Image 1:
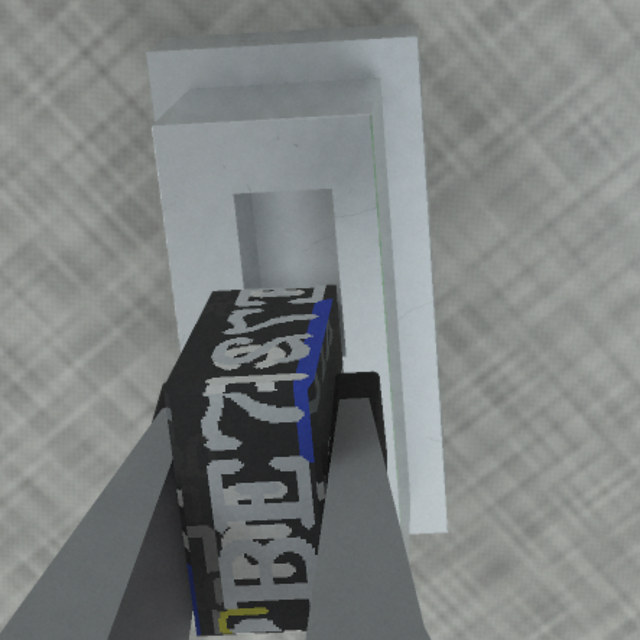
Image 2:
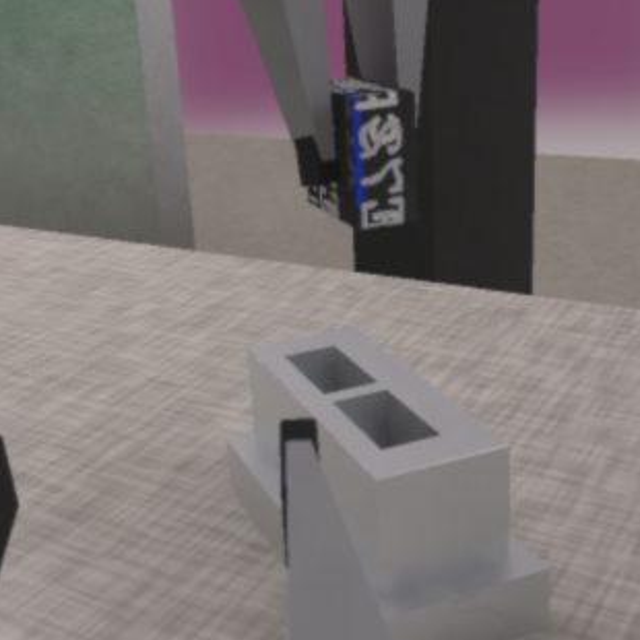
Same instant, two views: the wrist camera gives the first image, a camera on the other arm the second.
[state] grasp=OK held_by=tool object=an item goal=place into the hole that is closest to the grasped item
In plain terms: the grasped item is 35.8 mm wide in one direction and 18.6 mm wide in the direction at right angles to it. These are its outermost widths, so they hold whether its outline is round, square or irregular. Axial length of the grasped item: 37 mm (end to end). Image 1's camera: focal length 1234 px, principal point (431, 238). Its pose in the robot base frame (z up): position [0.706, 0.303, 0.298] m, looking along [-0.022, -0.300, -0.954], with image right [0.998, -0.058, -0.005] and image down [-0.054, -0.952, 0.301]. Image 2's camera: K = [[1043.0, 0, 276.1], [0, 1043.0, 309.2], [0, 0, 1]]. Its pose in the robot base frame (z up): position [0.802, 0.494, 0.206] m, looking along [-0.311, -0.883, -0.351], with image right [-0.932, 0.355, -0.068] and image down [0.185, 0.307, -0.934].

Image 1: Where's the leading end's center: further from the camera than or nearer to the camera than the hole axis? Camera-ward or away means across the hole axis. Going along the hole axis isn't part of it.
nearer
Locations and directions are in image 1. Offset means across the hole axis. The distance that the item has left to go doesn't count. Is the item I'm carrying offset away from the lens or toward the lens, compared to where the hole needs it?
It's offset toward the lens.
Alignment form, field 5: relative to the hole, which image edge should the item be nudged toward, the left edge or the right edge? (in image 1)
Left edge
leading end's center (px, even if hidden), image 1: (286, 394)
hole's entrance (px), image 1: (291, 276)
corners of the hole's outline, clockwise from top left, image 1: (233, 193), (332, 188), (346, 356), (251, 361)
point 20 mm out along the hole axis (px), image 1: (279, 310)
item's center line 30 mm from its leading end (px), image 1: (259, 490)
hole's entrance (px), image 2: (384, 417)
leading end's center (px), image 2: (360, 212)
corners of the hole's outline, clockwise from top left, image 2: (331, 402), (386, 389), (441, 434), (381, 449)
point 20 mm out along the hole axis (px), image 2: (382, 361)
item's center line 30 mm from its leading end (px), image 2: (356, 110)
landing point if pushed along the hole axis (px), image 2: (369, 429)
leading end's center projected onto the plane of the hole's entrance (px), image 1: (325, 251)
